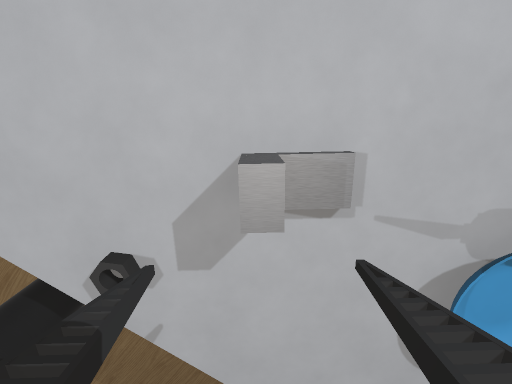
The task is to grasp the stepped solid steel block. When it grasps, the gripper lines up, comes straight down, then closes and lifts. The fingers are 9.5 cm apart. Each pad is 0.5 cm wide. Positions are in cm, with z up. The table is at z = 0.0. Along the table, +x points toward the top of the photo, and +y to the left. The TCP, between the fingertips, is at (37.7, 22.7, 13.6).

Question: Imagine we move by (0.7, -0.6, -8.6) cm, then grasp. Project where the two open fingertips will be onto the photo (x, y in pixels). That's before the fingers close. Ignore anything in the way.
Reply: (201, 199) and (319, 196)

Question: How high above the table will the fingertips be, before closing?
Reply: 5.0 cm

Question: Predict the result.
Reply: It's held firmly, and lifts cleanly.

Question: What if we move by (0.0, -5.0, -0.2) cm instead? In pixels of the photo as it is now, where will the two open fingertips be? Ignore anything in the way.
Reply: (260, 266) and (456, 261)

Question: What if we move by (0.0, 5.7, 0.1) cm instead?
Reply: (29, 272) and (235, 266)

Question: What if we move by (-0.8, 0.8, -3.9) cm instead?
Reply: (167, 244) and (316, 240)
